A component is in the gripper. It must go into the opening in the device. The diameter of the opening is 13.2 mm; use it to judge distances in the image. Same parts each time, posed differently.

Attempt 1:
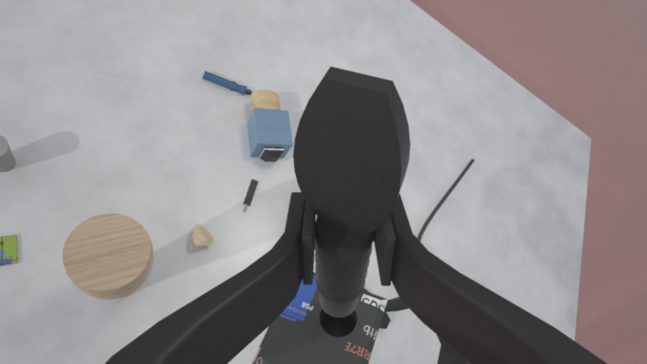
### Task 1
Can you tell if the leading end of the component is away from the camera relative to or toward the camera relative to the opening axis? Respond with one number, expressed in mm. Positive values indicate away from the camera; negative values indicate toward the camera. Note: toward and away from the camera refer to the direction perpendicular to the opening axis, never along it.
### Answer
3
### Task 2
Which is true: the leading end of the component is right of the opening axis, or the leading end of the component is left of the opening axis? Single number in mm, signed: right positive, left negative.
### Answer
0
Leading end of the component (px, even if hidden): (338, 298)
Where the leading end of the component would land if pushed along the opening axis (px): (337, 310)

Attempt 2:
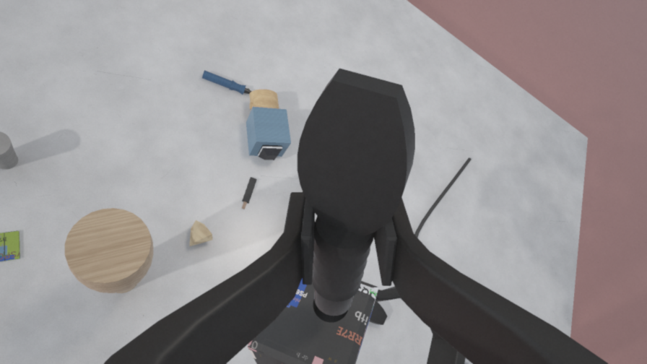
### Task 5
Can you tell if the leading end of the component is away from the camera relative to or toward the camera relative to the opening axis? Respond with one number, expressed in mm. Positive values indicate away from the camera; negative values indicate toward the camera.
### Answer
-3
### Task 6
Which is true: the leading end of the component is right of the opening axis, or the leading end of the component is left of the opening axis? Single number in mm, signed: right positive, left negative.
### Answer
1
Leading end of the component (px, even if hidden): (333, 297)
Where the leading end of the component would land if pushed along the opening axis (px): (332, 311)

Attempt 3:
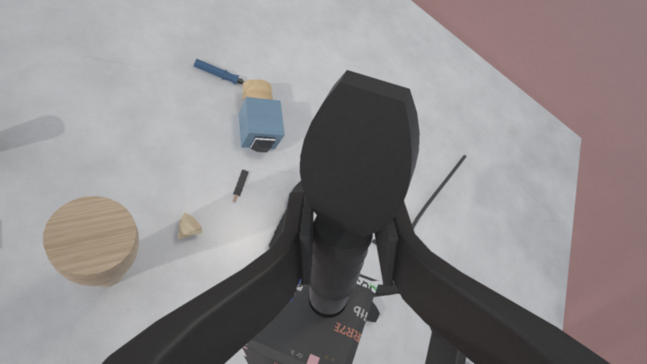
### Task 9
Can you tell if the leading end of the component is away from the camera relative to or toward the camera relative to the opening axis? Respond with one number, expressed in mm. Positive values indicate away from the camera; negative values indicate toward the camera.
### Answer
0
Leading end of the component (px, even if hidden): (328, 295)
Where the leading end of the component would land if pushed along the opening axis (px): (328, 298)

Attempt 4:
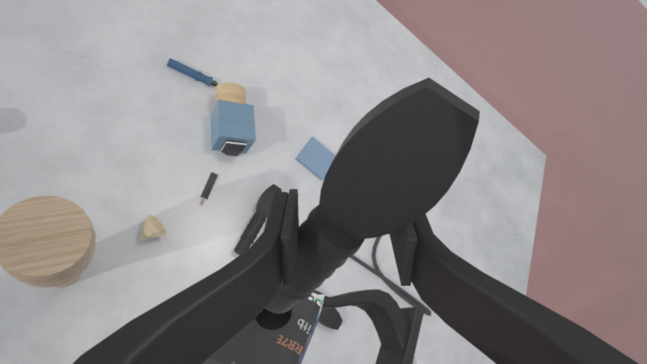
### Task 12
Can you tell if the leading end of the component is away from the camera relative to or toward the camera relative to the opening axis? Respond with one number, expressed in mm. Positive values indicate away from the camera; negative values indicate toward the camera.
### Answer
1
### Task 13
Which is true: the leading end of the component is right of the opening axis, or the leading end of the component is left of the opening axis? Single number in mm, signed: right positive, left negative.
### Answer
1
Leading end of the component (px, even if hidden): (276, 294)
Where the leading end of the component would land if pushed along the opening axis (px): (276, 307)
